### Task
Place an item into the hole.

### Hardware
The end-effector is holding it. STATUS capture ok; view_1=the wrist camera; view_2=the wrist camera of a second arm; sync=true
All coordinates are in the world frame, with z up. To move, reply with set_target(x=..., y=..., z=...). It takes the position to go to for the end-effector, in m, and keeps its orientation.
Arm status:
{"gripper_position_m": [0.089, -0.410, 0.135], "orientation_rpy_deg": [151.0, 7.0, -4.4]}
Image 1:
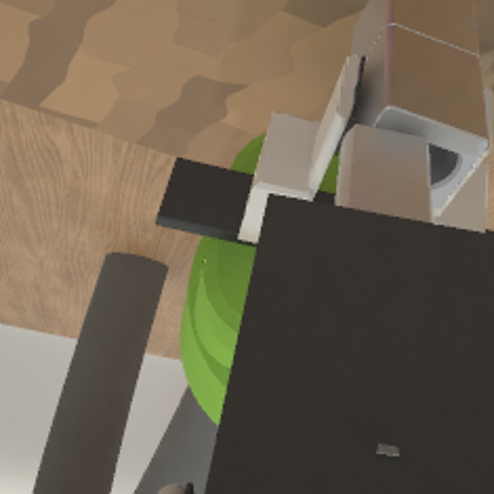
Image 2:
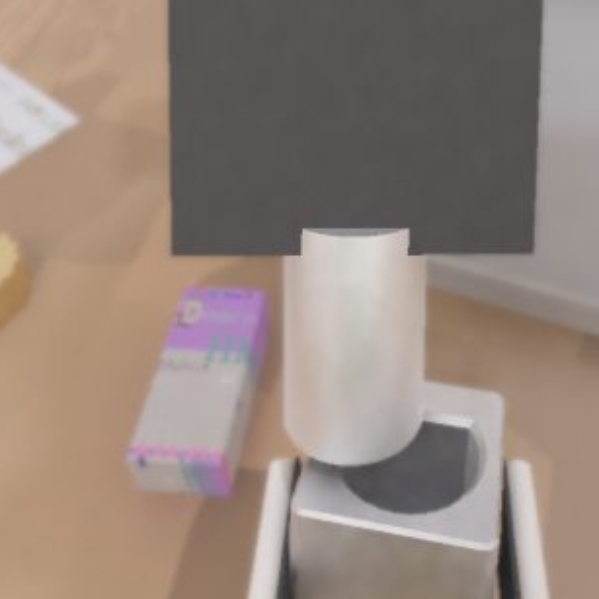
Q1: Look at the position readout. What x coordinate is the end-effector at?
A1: 0.089
